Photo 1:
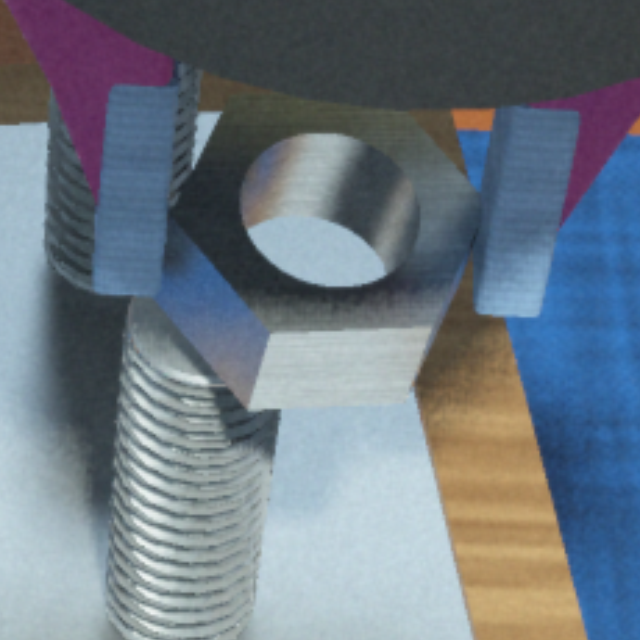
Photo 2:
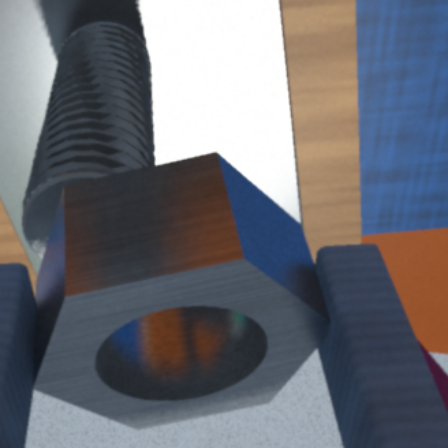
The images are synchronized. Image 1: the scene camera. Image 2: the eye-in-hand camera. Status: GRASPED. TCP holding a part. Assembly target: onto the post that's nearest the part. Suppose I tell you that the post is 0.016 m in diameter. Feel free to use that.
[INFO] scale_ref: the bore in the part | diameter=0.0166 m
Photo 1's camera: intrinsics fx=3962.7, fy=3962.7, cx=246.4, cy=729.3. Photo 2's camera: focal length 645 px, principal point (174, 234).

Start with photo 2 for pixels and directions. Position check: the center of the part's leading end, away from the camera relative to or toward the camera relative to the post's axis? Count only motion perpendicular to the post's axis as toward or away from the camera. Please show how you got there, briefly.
Photo 2: leading end at (166, 250), post at (89, 229)
Photo 1: leading end at (305, 290), post at (208, 318)
Let g be the gap along the axis, d the offset away from photo 2's camera, and s the offset to the right in photo 2
s ≈ 8.7 mm
In photo 2 it looks 1.4 mm out along the axis: 0.63 g + 0.77 d - 0.07 s = 1.4
In photo 1 it looks 3.5 mm out along the axis: 0.66 g - 0.75 d - 0.03 s = 3.5
Solving: g = 4.5 mm, d = -1.1 mm
Answer: Toward
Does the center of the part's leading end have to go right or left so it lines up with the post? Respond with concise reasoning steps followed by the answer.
Leading end at (166, 250), post at (89, 229)
Gap along the axis ≈ 4.6 mm
Pushed straight on, it lands at (165, 225)
Its miss has a component of 75.8 px right
Scale that way ≈ 8.74 px/mm
Offset = 75.8 / 8.74 = 8.7 mm
Answer: Left
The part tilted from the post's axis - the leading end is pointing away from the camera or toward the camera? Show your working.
If it were straight, the part would be seen about 41° from end-on
It's seen about 49° from end-on
Its back end leans 49 - 41 = 8° away from the camera, so its leading end points toward the camera
Answer: Toward
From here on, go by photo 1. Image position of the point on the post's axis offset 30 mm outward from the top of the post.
(232, 93)
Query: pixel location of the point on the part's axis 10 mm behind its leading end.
(323, 231)
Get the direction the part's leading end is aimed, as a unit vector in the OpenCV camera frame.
[-0.15, 0.44, 0.88]
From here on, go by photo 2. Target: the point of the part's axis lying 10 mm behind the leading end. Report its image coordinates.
(177, 326)
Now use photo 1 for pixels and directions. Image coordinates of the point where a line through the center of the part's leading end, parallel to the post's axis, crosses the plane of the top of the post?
(301, 322)
